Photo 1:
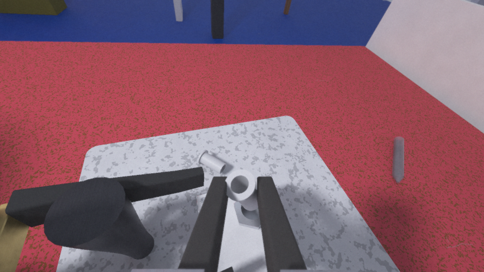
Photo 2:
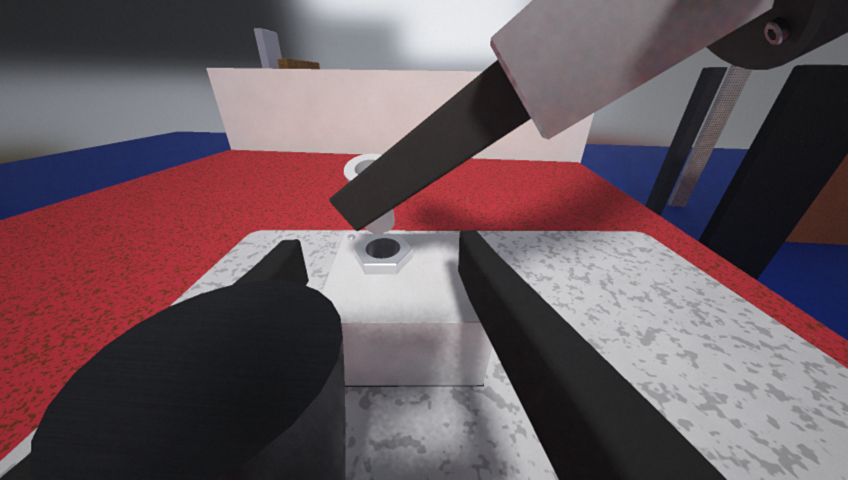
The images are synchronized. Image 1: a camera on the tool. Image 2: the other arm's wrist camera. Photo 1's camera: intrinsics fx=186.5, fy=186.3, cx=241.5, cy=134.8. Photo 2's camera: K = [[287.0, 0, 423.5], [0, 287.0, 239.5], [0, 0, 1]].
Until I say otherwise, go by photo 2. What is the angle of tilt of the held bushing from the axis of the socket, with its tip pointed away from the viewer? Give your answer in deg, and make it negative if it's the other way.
+15

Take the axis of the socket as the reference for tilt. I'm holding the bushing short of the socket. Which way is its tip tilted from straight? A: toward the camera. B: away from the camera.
B

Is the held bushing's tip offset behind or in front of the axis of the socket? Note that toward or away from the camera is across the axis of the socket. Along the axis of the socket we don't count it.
In front

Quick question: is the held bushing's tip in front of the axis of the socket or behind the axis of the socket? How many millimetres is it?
In front, 1.4 mm

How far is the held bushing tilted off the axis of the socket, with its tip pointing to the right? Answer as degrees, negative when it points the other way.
+4

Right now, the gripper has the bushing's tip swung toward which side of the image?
Right
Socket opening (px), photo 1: [252, 207]
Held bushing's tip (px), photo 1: [251, 200]
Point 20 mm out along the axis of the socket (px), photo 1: [253, 199]
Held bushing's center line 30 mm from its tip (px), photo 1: [240, 186]
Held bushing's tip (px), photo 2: [379, 222]
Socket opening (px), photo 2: [383, 247]
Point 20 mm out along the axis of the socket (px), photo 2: [380, 216]
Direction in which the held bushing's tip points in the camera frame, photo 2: [0.02, 0.64, 0.77]
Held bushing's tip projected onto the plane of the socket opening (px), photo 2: [381, 249]
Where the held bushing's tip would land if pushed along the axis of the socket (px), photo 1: [250, 207]
